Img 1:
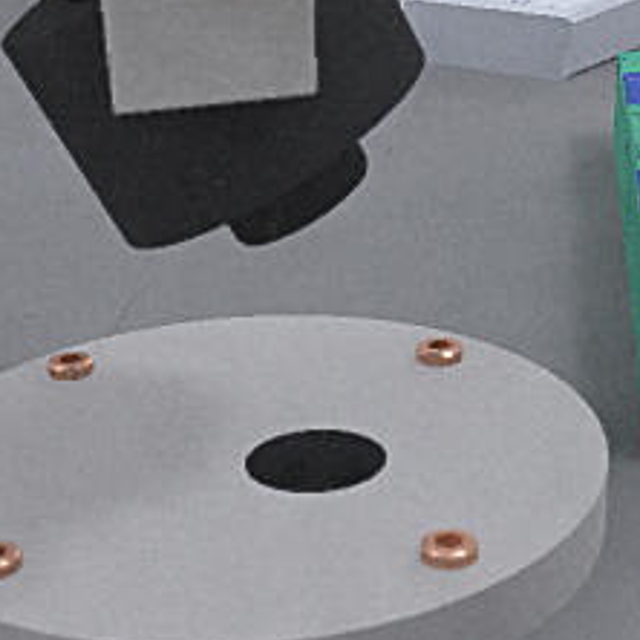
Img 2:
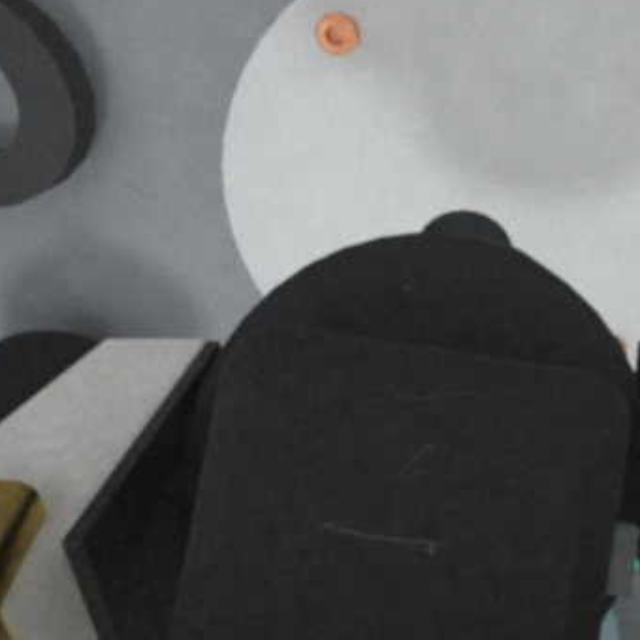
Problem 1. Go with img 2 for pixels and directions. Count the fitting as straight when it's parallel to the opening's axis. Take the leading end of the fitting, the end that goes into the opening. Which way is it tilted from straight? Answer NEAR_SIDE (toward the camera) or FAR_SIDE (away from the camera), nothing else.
FAR_SIDE

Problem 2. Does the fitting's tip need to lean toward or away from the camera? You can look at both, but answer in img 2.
It needs to lean toward the camera.
